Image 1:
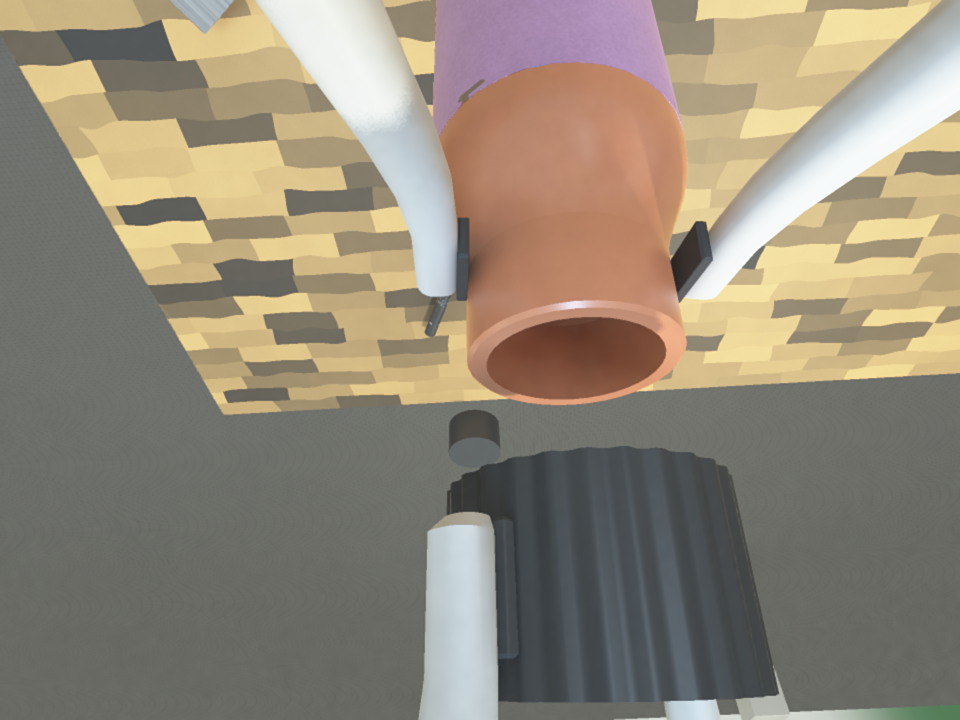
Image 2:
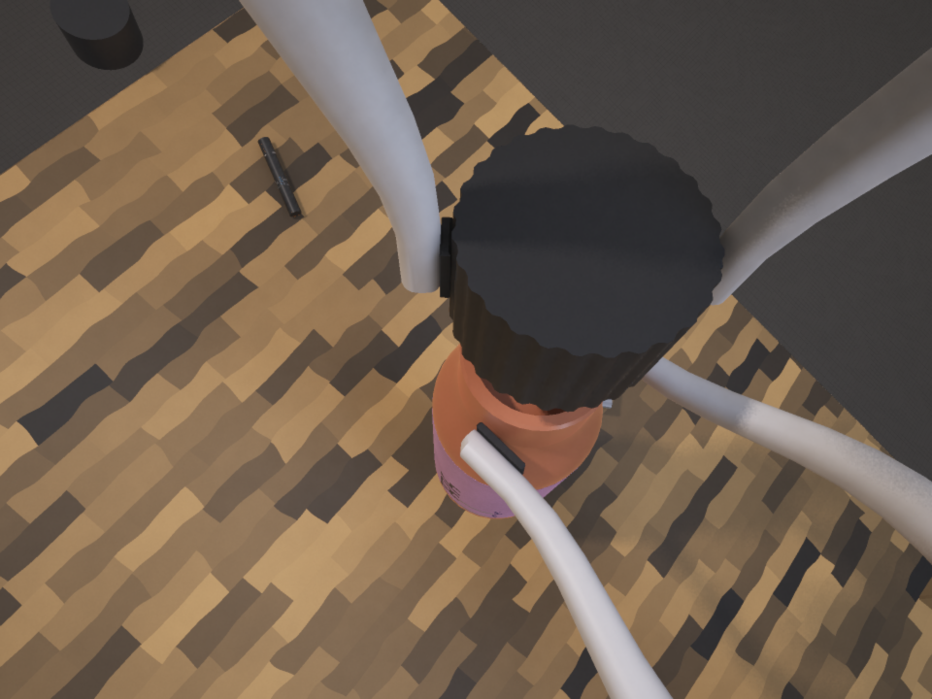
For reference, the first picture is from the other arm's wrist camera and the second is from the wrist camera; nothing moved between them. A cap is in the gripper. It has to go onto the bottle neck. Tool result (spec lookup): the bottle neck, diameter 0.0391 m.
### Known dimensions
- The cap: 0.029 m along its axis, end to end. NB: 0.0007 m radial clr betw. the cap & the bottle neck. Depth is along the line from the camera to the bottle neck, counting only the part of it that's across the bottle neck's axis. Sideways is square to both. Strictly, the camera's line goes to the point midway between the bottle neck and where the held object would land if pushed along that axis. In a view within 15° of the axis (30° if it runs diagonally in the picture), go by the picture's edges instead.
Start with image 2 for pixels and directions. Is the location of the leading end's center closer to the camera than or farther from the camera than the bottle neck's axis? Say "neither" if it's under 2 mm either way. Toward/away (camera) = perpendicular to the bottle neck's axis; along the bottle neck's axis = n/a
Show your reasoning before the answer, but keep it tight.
Image 2: leading end at (555, 308), bottle neck at (538, 353)
Image 1: leading end at (584, 492), bottle neck at (574, 363)
Let g be the gap along the axis, d the offset away from image 2's camera, and s the offset to the right in image 2
s ≈ -0.2 mm
In image 2 it looks 10.0 mm out along the axis: 0.41 g + 0.91 d = 10.0
In image 1 it looks 21.1 mm out along the axis: 0.89 g + 0.07 d - 0.45 s = 21.1
Solving: g = 23.6 mm, d = 0.4 mm
Final answer: neither
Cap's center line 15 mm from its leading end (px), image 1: (594, 590)
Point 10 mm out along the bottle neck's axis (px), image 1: (580, 414)
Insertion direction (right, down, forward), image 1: [-0.02, -0.89, 0.47]
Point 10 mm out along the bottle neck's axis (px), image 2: (545, 337)
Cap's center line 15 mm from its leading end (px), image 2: (570, 272)
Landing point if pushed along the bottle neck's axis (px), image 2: (538, 350)
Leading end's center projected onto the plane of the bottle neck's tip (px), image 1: (572, 364)
